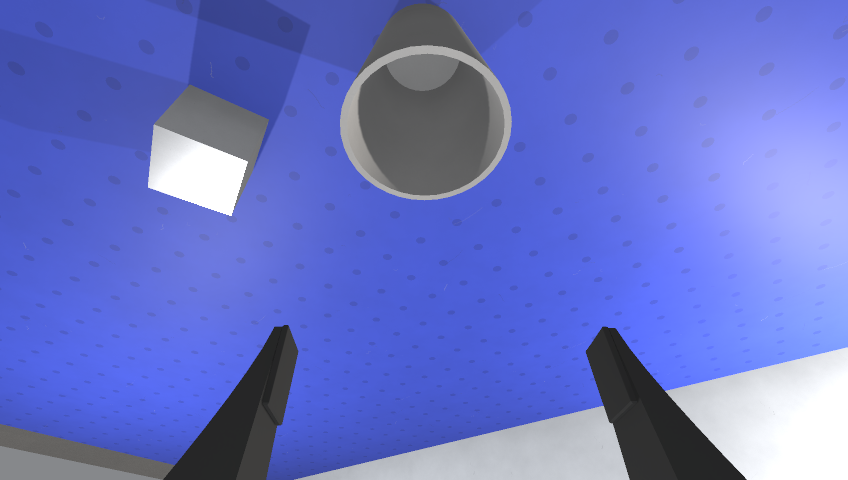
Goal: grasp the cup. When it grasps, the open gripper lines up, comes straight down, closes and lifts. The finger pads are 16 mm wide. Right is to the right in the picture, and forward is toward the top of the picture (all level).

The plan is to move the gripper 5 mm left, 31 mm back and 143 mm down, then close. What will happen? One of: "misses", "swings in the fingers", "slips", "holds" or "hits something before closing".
slips

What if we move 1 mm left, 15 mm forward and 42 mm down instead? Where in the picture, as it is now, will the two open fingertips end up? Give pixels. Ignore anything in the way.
[305, 213] and [565, 217]

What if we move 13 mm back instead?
[303, 358] and [581, 358]

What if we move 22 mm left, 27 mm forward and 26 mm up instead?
[136, 379] and [568, 378]

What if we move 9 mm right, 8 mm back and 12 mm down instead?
[331, 319] and [599, 321]

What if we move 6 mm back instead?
[298, 346] and [587, 347]

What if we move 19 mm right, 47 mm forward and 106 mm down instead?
[366, 53] and [590, 61]

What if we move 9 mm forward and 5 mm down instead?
[290, 307] and [596, 309]

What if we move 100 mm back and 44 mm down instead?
[351, 359] and [516, 360]
